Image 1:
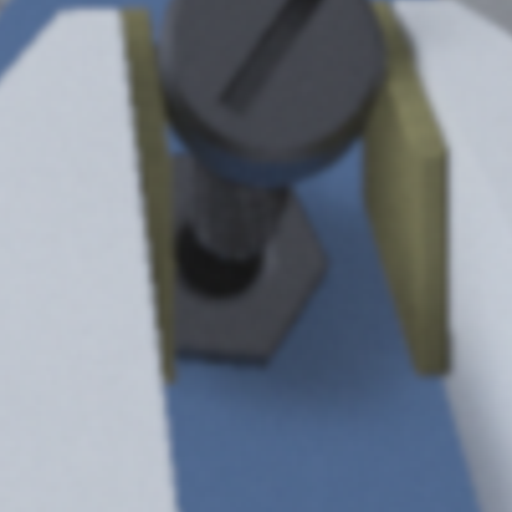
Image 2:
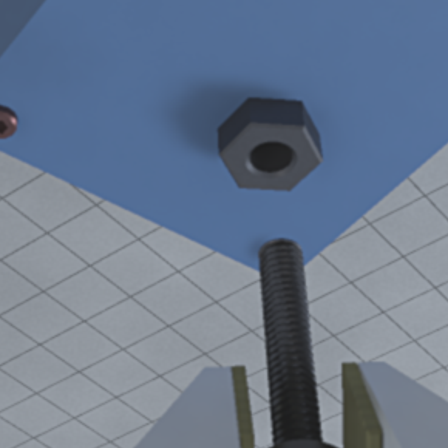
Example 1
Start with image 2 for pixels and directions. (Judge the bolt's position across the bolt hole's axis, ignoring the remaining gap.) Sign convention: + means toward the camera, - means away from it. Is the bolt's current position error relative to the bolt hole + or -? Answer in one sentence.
The error is +.
